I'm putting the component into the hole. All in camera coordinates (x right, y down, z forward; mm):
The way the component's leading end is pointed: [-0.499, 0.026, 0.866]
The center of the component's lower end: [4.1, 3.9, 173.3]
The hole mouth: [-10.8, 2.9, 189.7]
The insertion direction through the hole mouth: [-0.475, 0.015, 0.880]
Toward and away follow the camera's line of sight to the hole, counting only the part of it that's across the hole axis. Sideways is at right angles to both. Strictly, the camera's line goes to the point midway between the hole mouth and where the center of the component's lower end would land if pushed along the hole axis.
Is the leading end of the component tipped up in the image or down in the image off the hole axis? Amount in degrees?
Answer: 1° down

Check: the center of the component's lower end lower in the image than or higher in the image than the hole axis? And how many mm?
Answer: 1 mm lower

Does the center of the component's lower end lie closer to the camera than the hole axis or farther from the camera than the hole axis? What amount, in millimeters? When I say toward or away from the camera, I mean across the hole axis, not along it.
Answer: 5 mm farther

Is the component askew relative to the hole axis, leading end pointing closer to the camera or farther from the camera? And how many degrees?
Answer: 2° closer
